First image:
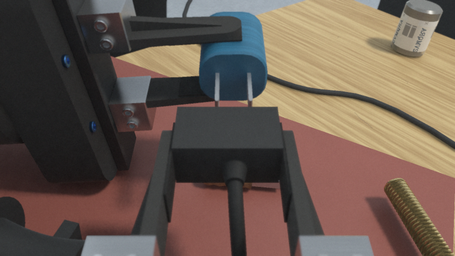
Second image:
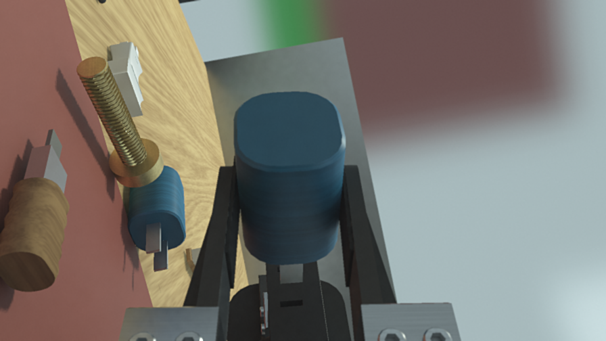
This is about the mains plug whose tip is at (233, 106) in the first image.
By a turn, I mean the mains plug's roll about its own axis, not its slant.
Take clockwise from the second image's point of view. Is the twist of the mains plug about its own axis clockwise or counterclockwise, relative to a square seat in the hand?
counterclockwise
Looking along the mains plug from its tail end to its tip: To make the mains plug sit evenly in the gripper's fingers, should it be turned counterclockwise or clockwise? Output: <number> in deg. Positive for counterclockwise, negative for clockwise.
-4
